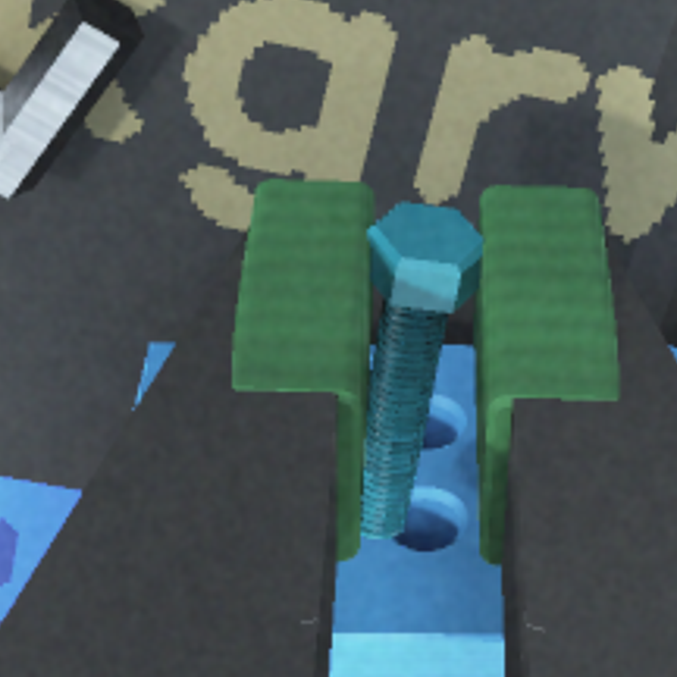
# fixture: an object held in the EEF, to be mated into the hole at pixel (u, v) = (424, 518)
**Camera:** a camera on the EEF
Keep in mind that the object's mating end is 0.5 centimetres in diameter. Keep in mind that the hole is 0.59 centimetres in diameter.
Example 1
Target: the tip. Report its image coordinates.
(375, 517)
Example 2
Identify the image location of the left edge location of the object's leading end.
(345, 514)
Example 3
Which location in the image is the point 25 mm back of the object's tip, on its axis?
(424, 262)
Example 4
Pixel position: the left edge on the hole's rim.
(389, 518)
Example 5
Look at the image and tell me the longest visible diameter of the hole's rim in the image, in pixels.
71 px
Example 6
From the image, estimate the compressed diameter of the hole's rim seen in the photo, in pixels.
52 px
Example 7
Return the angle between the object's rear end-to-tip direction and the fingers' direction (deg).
90°
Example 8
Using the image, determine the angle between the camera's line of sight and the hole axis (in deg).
45°
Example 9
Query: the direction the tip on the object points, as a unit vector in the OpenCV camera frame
[-0.15, 0.88, 0.45]
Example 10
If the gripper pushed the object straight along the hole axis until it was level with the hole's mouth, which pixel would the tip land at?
(376, 558)
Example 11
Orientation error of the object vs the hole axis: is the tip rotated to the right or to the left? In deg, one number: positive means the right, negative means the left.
-9
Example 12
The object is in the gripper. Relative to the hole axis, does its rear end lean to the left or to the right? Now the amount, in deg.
right, 9°
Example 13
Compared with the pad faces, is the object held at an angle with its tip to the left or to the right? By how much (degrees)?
left, 7°
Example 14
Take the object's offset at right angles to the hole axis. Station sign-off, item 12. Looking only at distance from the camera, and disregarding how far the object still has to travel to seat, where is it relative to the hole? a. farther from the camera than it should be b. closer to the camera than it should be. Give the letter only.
b
